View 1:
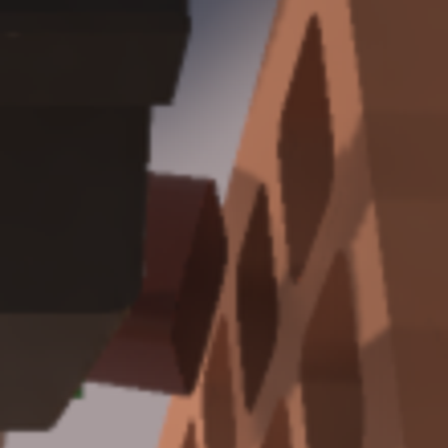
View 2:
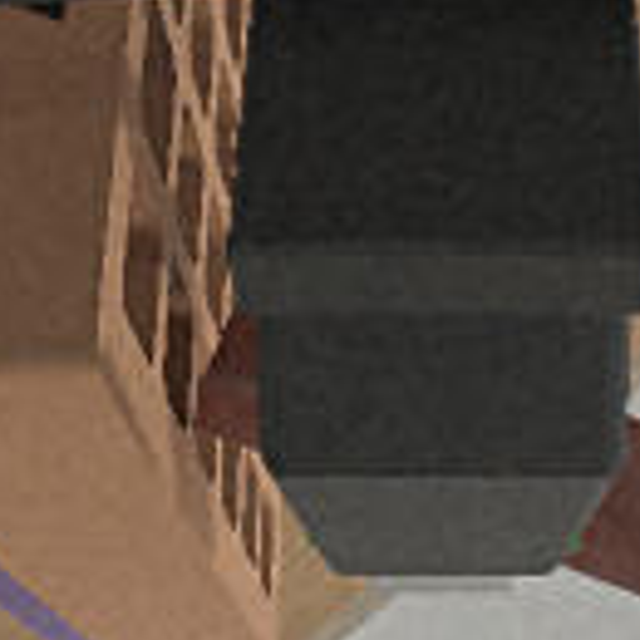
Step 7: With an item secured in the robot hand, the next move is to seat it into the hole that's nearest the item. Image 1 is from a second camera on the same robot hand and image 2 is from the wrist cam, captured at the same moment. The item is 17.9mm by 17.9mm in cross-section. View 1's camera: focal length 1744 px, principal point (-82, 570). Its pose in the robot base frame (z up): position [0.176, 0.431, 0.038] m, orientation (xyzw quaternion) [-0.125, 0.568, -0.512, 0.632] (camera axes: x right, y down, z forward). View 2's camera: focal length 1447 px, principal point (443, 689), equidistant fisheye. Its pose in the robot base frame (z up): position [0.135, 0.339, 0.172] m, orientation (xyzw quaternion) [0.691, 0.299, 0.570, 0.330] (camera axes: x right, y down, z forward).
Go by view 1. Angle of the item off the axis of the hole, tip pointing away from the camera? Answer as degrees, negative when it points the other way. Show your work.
If it were straight, the item would be seen about 81° from end-on
It's seen about 101° from end-on
Its rear end leans 101 - 81 = 20° away from the camera, so its tip points towards the camera
Answer: -20
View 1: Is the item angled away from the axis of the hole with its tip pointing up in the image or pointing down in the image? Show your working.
Tip at (202, 291)
10 mm back along its center line: (105, 278)
If it were straight, that would be at (101, 291)
The difference has a component of 13.3 px up in the image
At about 10.11 px/mm, that's 13.3 / 10.11 = 1.3 mm
Its rear end leans asin(1.3 / 10) = 7° that way, so its tip points down in the image
Answer: Down
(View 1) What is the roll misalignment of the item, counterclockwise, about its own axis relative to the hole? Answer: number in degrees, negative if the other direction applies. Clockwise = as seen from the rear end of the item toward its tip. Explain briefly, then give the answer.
Across its tip, its midline runs from (181, 372) to (222, 211)
Matched to the hole, that would run from (179, 367) to (223, 217)
So it's rolled about 7° clockwise
Answer: -7
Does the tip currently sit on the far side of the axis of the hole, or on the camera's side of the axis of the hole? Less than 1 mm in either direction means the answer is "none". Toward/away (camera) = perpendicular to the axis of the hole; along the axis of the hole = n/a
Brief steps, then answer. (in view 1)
View 1: tip at (202, 291), hole at (255, 301)
View 2: tip at (219, 348), hole at (179, 348)
Let g be the gap along the axis, d the offset away from view 1's camera, and s the offset downward in view 1
s ≈ -1.0 mm
In view 1 it looks 5.2 mm out along the axis: 0.98 g + 0.19 d = 5.2
In view 2 it looks 0.2 mm across the axis (down is positive): 0.83 d - 0.56 s = 0.2
Solving: g = 5.4 mm, d = -0.4 mm
Answer: none
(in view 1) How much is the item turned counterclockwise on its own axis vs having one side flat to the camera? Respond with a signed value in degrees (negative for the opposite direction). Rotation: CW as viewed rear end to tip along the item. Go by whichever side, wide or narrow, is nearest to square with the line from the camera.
25
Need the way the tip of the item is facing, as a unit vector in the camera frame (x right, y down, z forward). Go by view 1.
[0.93, 0.18, -0.33]
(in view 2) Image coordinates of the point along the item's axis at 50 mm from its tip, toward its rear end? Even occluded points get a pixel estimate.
(583, 486)
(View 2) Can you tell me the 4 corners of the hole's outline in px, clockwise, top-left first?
(171, 250), (195, 311), (187, 440), (161, 389)
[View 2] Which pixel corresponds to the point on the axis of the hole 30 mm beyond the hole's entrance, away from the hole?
(414, 344)
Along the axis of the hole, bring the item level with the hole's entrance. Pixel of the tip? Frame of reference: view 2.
(177, 349)
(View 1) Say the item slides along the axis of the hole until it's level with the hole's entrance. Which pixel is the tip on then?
(256, 291)
